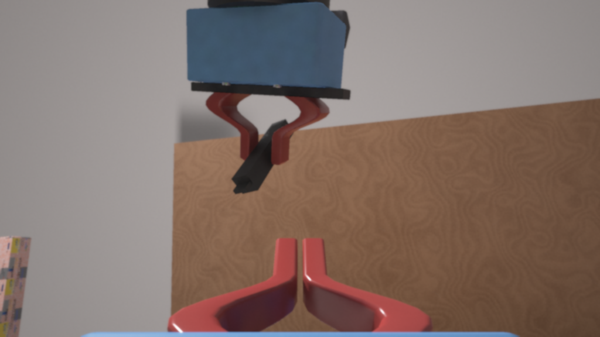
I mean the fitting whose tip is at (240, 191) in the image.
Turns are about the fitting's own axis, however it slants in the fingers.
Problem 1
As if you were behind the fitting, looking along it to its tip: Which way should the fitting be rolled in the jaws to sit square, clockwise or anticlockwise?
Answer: Anticlockwise
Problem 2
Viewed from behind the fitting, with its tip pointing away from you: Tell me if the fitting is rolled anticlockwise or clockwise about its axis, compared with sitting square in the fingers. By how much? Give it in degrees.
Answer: Clockwise, 23°
